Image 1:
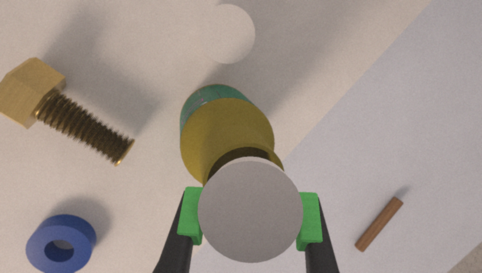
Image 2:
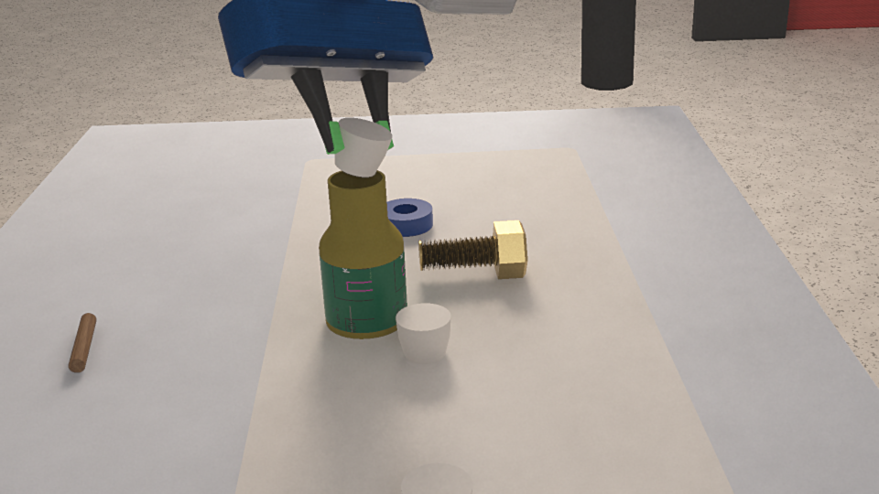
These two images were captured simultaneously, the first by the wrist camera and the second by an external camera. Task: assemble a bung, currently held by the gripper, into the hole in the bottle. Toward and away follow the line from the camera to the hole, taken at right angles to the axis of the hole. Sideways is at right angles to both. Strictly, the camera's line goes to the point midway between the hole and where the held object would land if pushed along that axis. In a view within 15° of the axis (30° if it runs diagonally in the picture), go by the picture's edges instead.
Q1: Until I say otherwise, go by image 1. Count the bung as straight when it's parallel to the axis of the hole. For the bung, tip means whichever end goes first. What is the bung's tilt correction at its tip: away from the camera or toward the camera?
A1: The tip needs 17° toward the camera.
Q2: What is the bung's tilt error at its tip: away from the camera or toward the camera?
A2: The tip is off by 17° away from the camera.
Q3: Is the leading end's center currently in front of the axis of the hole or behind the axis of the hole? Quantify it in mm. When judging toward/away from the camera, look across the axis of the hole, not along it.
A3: 0.1 mm in front
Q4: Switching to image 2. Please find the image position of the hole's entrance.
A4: (356,178)
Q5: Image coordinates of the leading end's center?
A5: (354,167)
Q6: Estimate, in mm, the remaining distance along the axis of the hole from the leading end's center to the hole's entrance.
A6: 6.8 mm
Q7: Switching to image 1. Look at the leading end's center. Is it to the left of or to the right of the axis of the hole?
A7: right
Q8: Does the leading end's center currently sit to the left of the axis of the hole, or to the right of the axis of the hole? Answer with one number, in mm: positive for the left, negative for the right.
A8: -0.9
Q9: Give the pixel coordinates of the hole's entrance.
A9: (244,182)
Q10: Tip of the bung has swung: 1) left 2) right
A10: 2
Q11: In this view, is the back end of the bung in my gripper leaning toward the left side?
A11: Yes
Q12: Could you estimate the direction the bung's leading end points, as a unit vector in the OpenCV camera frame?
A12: [0.05, -0.11, 0.99]
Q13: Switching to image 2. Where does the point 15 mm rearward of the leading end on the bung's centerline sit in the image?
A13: (361,142)
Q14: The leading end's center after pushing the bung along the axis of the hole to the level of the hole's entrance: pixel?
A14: (355,179)
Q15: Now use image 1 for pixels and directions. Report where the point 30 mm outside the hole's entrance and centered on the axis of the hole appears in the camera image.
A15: (266,230)
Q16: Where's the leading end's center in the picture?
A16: (250,189)
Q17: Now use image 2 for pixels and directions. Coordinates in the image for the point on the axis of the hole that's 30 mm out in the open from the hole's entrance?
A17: (352,126)
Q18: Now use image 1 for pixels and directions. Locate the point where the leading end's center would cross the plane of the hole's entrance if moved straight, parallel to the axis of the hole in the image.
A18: (246,181)
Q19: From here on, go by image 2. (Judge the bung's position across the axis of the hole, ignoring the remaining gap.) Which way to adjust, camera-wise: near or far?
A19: Far.
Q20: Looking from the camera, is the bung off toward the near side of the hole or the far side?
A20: Near side
